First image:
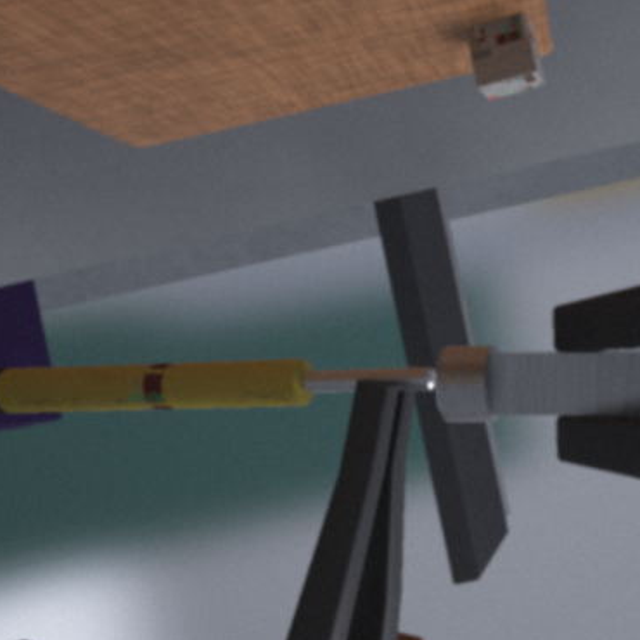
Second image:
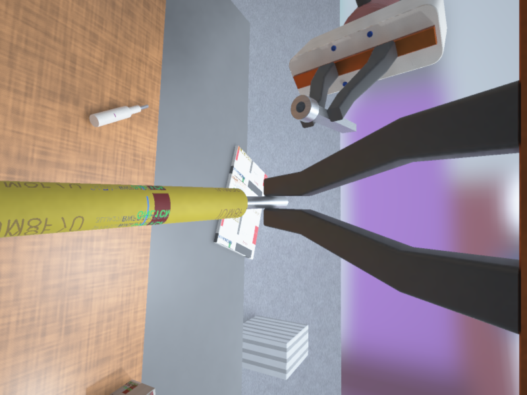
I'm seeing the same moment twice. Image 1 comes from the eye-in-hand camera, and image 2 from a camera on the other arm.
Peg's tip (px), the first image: [434, 378]
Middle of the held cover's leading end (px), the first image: [447, 384]
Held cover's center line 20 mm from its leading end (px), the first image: [541, 382]
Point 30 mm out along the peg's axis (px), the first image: [535, 375]
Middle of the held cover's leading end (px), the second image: [300, 107]
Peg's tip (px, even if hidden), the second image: [284, 201]
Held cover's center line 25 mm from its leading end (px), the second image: [319, 115]
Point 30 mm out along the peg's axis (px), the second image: [309, 201]
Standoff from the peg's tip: 22.7 mm
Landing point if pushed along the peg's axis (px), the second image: [280, 97]
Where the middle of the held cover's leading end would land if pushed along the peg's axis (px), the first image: [344, 386]

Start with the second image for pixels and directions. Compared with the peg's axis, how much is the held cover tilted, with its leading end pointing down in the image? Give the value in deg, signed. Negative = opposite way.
0.3

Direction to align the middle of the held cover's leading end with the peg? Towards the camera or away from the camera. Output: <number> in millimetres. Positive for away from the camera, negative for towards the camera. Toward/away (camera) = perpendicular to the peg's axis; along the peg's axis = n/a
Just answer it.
-18.9

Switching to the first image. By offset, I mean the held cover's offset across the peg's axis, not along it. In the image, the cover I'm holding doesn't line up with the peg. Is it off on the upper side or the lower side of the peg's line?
lower

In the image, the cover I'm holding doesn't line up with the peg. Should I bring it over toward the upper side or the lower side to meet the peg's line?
upper

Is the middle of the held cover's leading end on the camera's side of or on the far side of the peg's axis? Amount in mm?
Camera's side, 60.8 mm

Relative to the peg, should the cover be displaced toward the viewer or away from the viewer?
Away from the viewer
